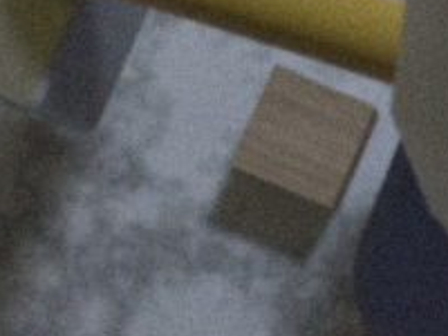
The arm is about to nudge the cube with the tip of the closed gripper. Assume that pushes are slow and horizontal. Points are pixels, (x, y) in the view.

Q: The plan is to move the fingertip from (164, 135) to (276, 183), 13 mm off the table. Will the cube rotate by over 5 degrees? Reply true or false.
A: true

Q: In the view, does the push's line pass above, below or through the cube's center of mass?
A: Below it

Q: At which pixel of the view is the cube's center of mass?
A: (307, 139)

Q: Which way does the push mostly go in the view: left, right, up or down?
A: right
